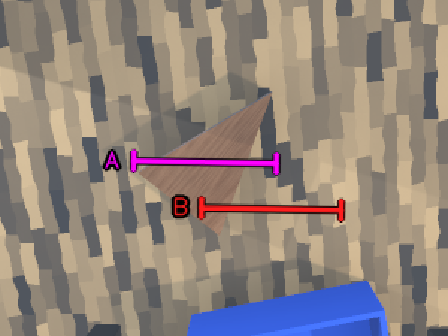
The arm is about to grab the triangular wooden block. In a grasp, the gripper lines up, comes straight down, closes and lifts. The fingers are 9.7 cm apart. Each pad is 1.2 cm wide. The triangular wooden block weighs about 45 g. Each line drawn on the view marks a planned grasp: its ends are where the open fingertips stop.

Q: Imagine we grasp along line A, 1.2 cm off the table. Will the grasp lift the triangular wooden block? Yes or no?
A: Yes
